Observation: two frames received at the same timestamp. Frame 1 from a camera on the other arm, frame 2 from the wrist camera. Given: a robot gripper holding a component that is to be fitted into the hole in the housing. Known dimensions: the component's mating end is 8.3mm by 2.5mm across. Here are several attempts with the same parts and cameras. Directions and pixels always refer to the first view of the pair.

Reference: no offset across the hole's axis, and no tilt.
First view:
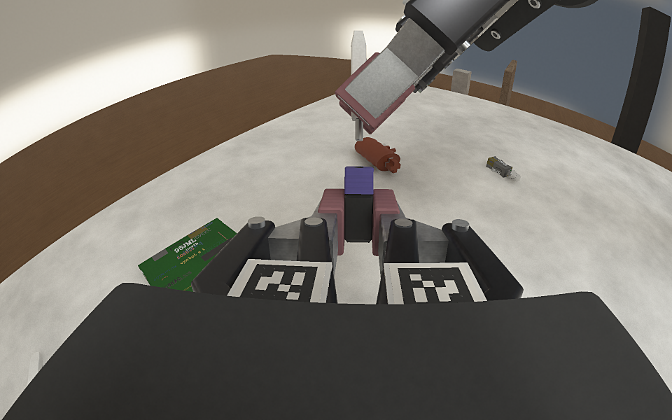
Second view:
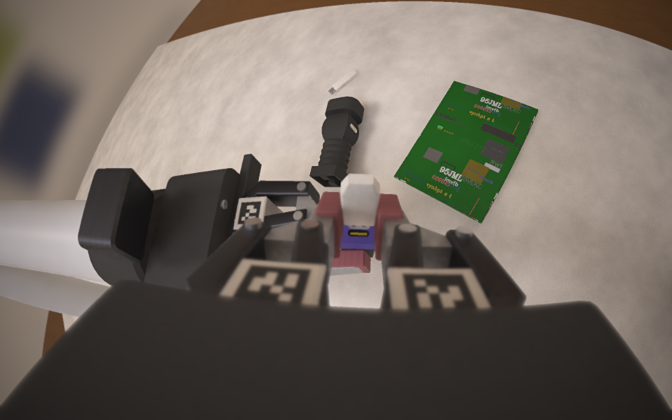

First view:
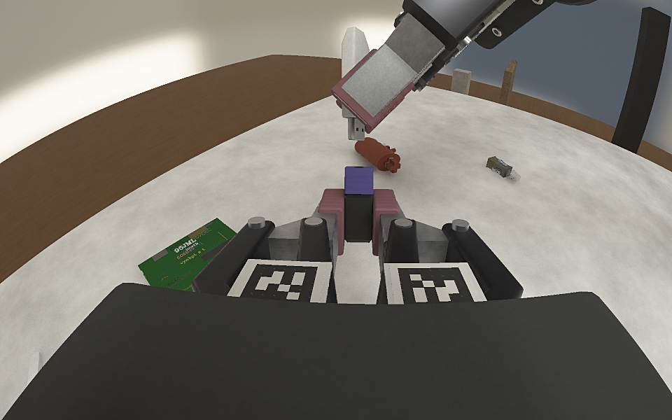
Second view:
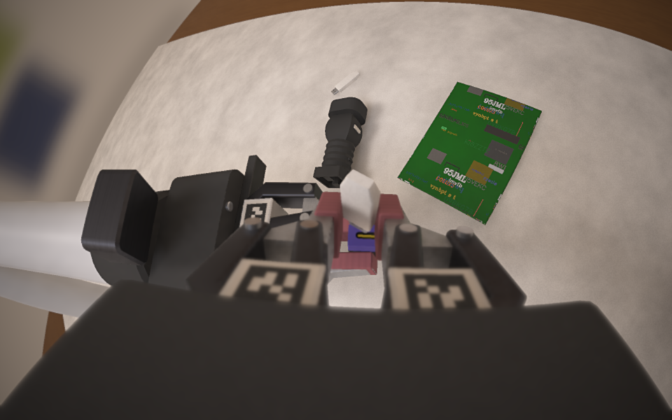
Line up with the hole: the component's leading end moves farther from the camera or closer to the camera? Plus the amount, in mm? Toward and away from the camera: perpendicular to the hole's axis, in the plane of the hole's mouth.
Farther, 3 mm
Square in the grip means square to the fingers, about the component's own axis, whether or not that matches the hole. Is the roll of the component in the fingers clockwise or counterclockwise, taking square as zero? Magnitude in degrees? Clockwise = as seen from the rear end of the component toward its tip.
Clockwise, 29°
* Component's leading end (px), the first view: (356,140)
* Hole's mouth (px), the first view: (359,167)
